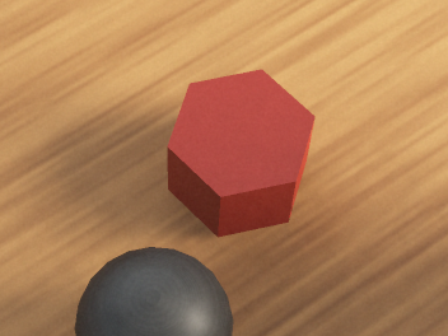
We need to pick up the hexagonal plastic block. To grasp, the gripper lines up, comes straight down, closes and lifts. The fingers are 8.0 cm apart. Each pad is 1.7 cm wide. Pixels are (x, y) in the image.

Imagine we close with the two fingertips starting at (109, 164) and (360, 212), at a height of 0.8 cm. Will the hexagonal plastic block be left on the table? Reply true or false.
false
